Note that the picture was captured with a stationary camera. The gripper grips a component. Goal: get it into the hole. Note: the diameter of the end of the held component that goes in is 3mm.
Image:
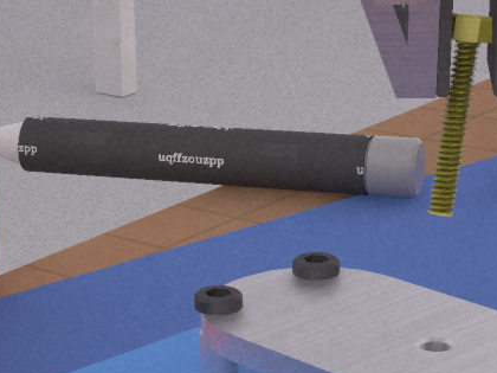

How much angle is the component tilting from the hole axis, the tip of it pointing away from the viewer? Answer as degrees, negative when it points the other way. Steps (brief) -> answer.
If it were straight, the component would be seen about 72° from end-on
It's seen about 82° from end-on
Its top leans 82 - 72 = 10° away from the viewer, so its tip points toward the viewer
So: -10
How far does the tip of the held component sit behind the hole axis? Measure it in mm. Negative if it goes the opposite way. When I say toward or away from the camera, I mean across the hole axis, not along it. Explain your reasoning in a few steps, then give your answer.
Tip at (440, 214), hole at (435, 344)
Gap along the axis ≈ 17.0 mm
Pushed straight in, it lands at (436, 347)
Its miss has a component of 3.7 px toward the viewer
Scale that way ≈ 3.15 px/mm
Offset = 3.7 / 3.15 = 1.2 mm
So: -1.2
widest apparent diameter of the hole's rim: 32 px
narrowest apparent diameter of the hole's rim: 12 px
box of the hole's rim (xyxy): [419, 338, 451, 350]
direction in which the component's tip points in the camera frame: [-0.10, 0.97, 0.22]
